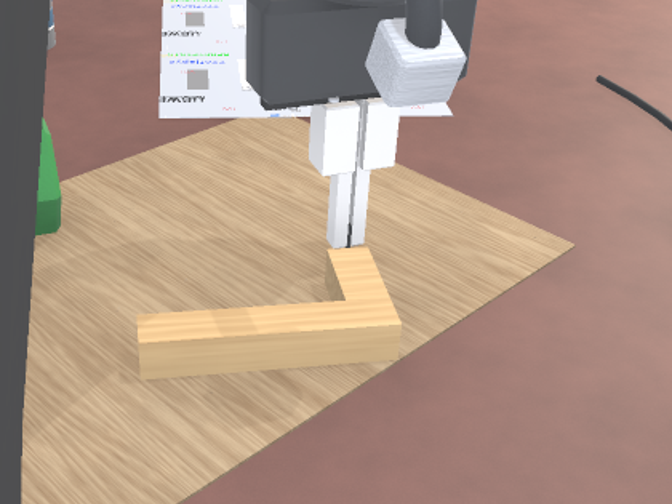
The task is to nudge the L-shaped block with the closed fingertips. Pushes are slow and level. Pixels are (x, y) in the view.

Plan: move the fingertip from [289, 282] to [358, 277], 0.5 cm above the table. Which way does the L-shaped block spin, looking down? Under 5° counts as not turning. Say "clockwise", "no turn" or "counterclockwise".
clockwise

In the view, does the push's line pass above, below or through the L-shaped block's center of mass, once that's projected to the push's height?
Above it

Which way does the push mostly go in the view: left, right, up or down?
right
